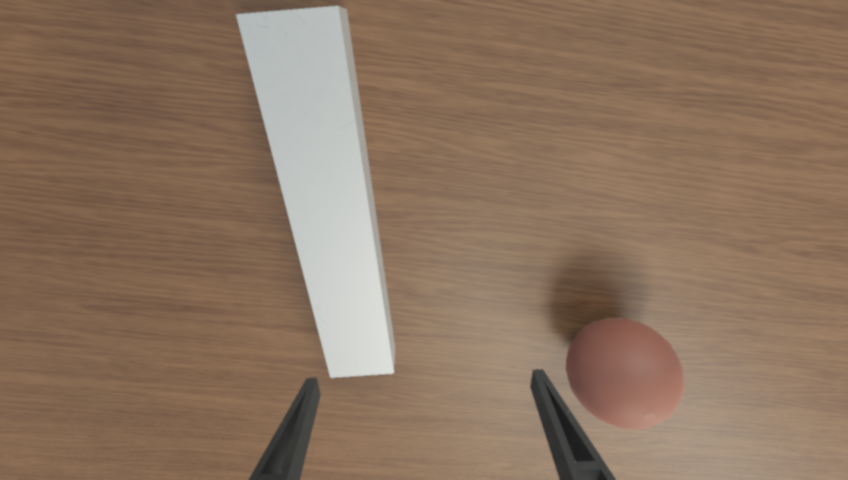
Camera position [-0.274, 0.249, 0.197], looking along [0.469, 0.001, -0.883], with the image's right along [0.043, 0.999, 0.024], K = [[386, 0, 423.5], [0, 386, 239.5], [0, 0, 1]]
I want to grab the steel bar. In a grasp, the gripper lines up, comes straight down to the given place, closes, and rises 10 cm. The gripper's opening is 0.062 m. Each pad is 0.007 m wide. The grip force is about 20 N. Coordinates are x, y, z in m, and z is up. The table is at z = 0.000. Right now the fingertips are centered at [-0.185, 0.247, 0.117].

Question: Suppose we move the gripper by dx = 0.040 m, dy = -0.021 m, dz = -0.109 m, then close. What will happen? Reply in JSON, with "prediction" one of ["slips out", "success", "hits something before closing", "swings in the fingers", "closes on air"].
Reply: {"prediction": "hits something before closing"}
